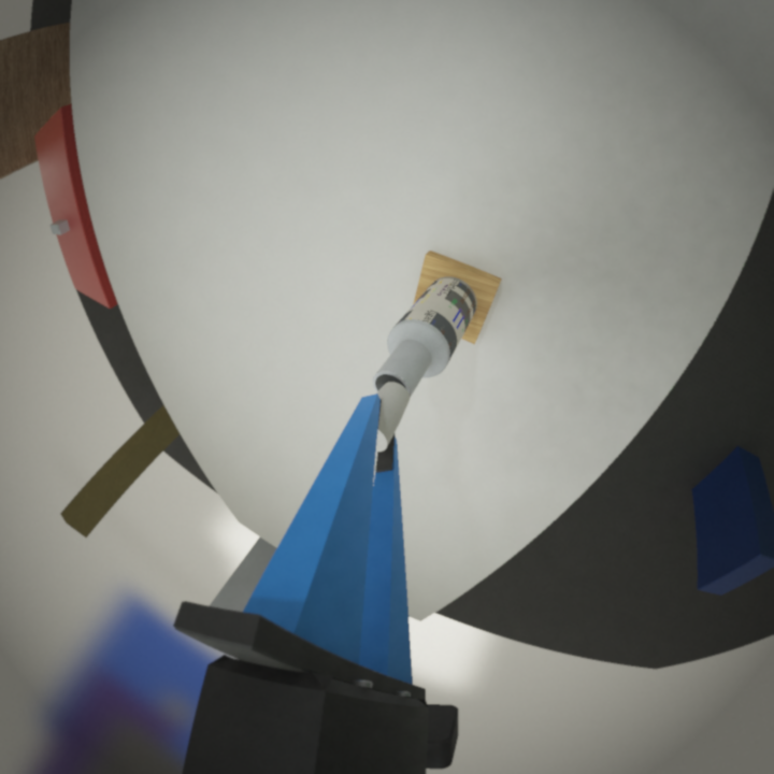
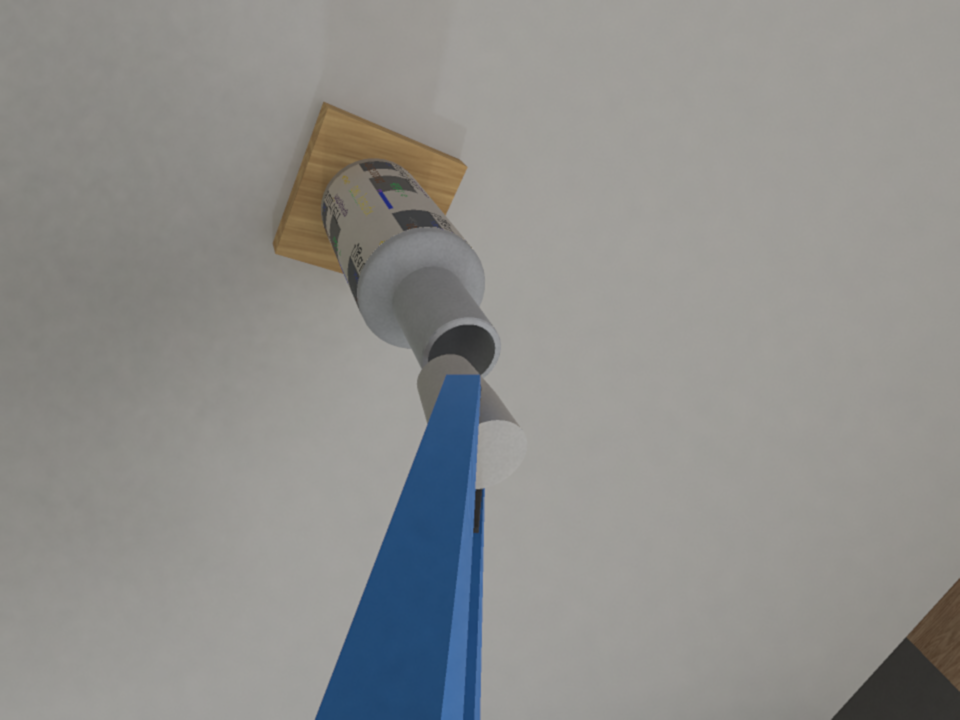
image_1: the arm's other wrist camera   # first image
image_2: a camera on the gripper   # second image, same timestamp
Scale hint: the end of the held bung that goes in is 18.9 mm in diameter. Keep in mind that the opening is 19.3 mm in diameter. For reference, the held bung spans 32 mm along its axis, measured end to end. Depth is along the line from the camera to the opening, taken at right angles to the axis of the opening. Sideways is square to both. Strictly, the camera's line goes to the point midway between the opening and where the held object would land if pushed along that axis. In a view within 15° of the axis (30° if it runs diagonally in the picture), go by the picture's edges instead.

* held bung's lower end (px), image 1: (396, 393)
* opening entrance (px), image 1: (391, 388)
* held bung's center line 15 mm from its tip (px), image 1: (383, 413)
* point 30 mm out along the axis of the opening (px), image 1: (364, 426)
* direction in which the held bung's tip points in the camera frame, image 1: [0.43, -0.61, 0.66]
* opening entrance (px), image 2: (462, 355)
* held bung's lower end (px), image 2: (445, 379)
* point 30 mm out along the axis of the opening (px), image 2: (502, 421)
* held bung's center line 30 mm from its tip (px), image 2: (484, 451)
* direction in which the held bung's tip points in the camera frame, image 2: [-0.34, -0.53, 0.78]
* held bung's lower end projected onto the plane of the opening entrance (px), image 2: (438, 366)
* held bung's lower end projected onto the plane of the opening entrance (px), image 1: (401, 386)

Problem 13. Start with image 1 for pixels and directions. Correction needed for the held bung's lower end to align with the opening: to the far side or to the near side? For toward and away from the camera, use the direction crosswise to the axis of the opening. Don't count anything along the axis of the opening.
far side

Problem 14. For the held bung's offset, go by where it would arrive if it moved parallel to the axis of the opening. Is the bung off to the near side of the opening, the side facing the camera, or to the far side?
near

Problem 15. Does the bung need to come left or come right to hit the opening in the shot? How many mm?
Left, 3.9 mm

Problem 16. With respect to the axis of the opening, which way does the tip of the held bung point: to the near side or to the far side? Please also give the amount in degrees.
0°
